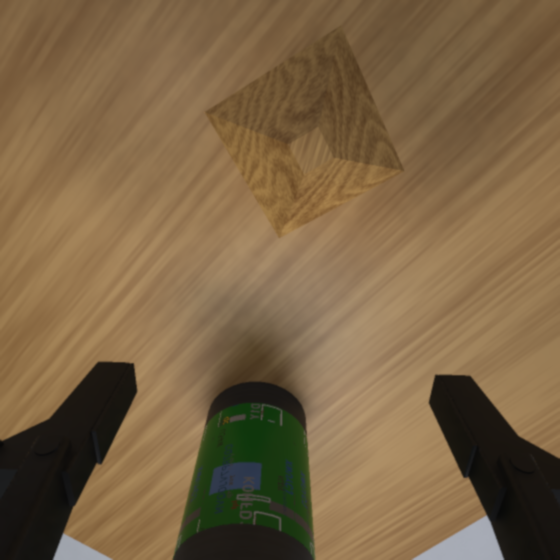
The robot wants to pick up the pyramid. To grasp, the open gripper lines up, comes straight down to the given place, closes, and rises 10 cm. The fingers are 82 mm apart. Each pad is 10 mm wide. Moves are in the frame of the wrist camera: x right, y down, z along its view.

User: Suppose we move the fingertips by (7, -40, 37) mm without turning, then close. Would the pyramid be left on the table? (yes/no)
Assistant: yes

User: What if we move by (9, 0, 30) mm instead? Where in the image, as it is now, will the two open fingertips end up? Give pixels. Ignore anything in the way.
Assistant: (190, 357) and (425, 366)

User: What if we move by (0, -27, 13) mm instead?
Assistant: (150, 278) and (416, 289)
